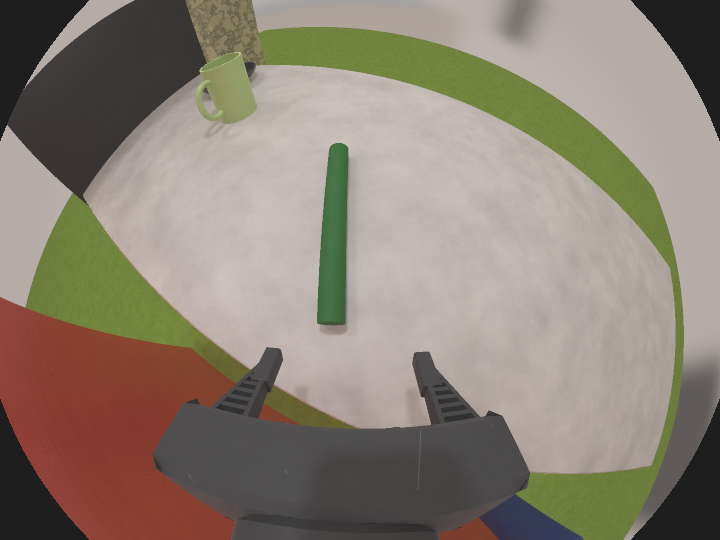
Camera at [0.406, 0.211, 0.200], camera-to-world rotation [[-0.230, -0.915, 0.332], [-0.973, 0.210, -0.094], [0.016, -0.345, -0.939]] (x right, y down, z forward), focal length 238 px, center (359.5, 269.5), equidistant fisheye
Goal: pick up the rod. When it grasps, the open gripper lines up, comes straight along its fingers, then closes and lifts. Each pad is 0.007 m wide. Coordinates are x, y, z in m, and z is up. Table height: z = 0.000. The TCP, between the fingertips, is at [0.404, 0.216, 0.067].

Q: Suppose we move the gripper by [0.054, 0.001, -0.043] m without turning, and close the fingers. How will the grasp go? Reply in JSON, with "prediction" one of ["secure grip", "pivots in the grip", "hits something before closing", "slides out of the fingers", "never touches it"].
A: {"prediction": "slides out of the fingers"}
